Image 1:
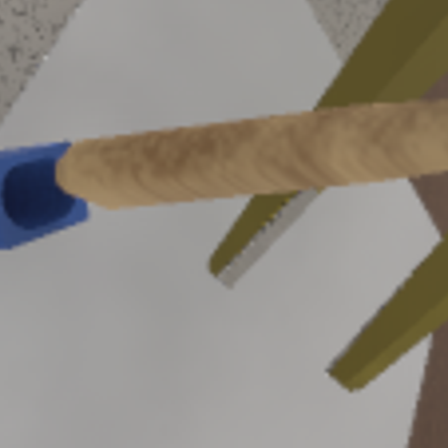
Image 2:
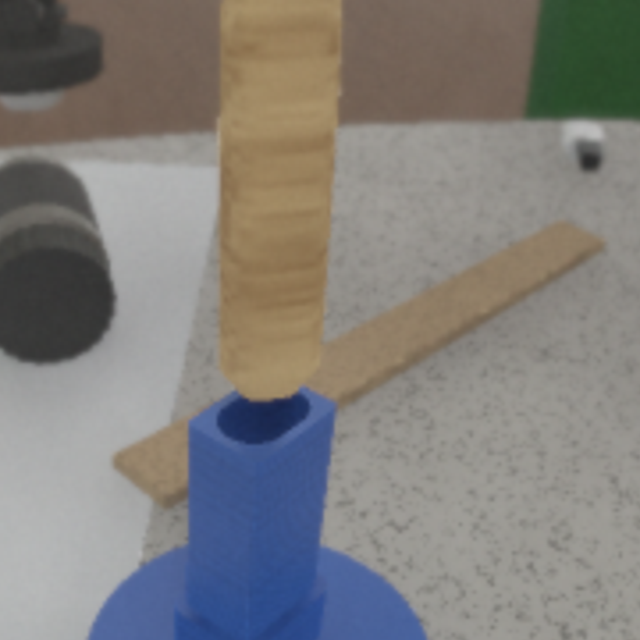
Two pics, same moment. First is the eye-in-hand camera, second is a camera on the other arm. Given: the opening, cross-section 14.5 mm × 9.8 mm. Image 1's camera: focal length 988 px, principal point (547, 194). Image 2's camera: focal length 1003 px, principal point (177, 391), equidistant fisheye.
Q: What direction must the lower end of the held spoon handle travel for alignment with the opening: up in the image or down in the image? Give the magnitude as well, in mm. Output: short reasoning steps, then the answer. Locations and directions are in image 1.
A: Leading end at (75, 177), opening at (40, 192)
Gap along the axis ≈ 5.7 mm
Pushed straight in, it lands at (43, 181)
Its miss has a component of 10.9 px up in the image
Scale that way ≈ 6.72 px/mm
Offset = 10.9 / 6.72 = 1.6 mm
Answer: 1.6 mm down
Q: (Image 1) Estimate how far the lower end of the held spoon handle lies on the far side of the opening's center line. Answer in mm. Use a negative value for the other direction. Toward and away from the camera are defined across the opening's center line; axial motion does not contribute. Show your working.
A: Image 1: leading end at (75, 177), opening at (40, 192)
Image 2: leading end at (268, 387), opening at (263, 413)
Let g be the gap along the axis, d the offset away from image 1's camera, and s the offset downward in image 1
s ≈ -1.6 mm
In image 1 it looks 4.9 mm out along the axis: 0.73 g + 0.69 d = 4.9
In image 2 it looks 3.4 mm out along the axis: 0.8 g - 0.42 d + 0.43 s = 3.4
Solving: g = 5.7 mm, d = 1.1 mm
Answer: 1.1
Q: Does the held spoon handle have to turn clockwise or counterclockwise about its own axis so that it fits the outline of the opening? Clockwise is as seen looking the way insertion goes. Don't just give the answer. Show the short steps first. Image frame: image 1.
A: Across its leading end, its midline runs from (72, 194) to (78, 161)
Matched to the opening, that would run from (79, 194) to (70, 160)
So it's rolled about 34° clockwise
Answer: Counterclockwise
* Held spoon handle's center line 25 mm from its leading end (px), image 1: (222, 161)
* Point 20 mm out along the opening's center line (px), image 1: (153, 180)
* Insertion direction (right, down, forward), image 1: [-0.95, 0.09, 0.28]
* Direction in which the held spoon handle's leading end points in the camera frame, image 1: [-0.96, 0.09, 0.27]
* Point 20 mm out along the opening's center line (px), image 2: (271, 284)
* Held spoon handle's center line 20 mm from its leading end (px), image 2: (274, 252)
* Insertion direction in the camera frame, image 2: [0.00, 0.81, 0.59]
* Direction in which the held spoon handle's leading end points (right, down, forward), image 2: [0.02, 0.80, 0.60]
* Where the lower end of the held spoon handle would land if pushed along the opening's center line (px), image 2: (266, 422)
